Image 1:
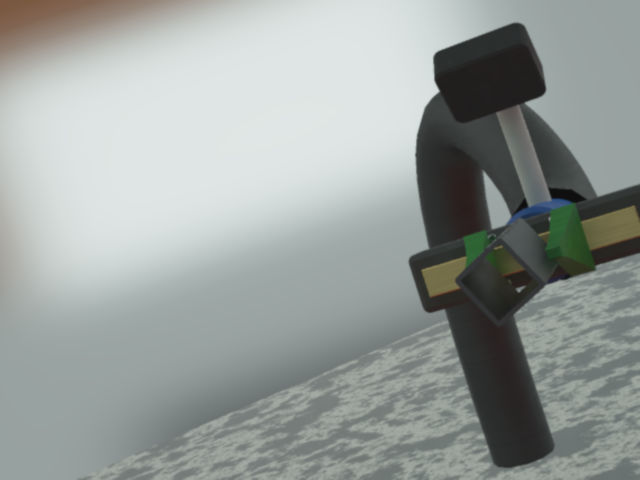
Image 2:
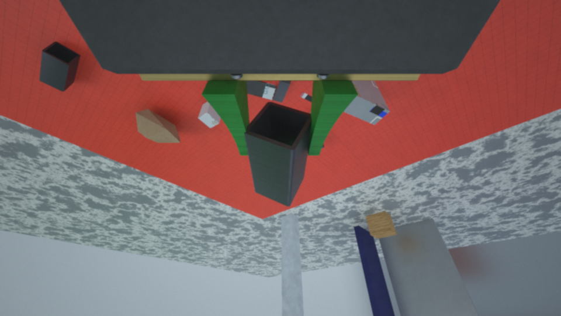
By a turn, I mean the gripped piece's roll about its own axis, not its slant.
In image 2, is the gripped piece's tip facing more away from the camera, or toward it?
Away
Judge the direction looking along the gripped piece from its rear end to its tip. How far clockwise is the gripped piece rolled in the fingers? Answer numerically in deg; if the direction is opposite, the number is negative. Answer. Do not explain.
+26
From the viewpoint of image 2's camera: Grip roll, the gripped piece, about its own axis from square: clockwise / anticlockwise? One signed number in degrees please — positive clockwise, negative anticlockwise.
+26
